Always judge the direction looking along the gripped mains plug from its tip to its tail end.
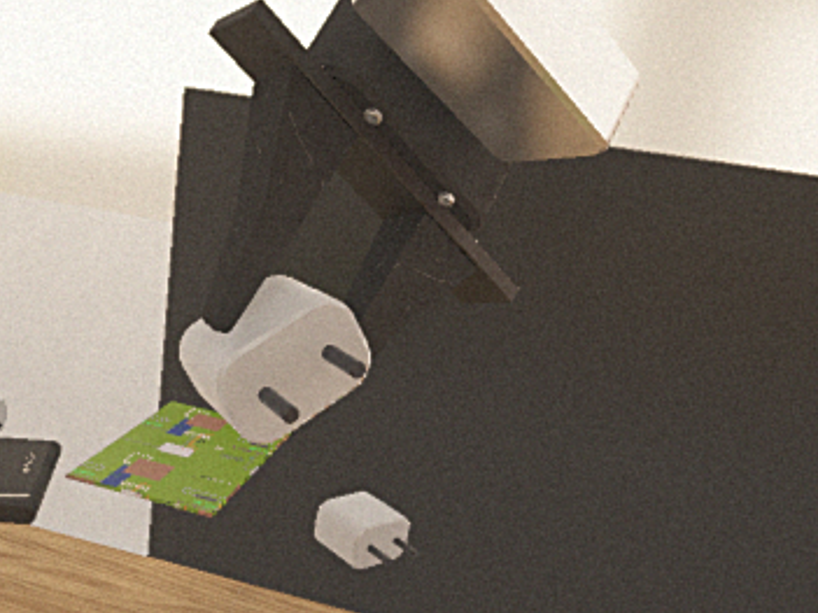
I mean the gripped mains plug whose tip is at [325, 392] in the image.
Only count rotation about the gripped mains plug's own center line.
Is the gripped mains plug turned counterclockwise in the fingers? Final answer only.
no
